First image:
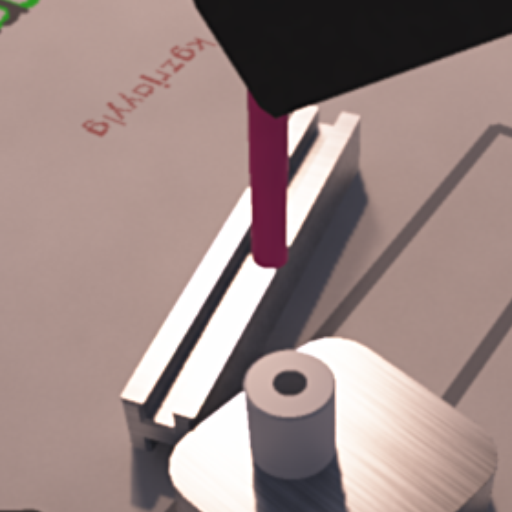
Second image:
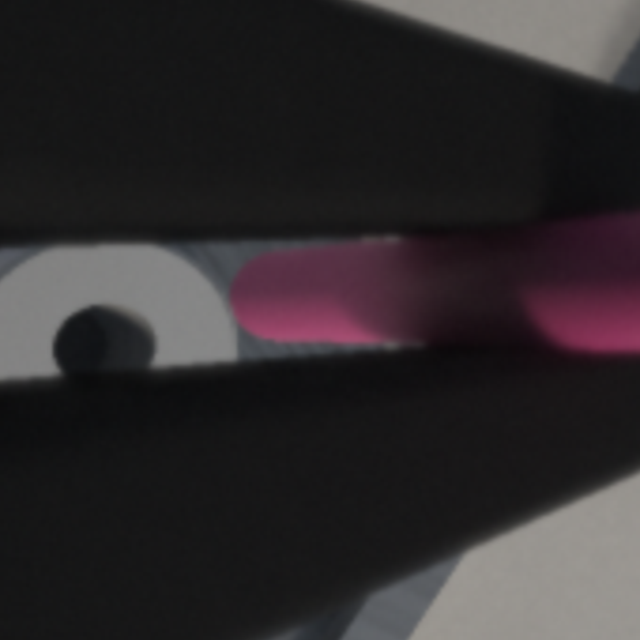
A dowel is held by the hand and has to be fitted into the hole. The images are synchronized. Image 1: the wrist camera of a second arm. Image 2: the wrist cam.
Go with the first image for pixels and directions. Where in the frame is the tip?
(269, 257)

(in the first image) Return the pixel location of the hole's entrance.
(290, 382)

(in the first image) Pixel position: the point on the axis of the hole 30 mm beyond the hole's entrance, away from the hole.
(282, 213)

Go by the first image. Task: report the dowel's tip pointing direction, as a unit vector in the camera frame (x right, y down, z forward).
[-0.02, 0.62, 0.79]

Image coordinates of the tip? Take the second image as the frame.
(282, 295)

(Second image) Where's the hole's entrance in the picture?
(105, 346)

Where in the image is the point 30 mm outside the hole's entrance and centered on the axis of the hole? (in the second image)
(252, 347)

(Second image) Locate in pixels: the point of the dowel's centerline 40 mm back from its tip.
(572, 284)

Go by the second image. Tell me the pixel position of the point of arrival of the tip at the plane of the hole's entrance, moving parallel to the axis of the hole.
(152, 302)

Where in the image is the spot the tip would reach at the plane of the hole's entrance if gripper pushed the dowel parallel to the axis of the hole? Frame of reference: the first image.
(278, 398)

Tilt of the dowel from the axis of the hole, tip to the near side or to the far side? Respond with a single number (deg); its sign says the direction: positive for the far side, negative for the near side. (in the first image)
-1

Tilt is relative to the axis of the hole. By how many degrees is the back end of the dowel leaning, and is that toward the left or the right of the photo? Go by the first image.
2°, toward the right.

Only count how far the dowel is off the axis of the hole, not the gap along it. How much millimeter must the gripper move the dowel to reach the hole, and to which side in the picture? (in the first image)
1.7 mm to the right

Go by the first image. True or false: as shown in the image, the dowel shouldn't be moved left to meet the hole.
True

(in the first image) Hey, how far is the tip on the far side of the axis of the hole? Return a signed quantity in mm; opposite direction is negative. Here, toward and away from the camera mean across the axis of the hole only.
-2.8

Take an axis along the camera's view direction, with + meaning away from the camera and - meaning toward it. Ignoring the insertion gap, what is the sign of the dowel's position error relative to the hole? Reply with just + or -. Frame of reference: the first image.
-

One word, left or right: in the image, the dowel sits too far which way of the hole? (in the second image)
right
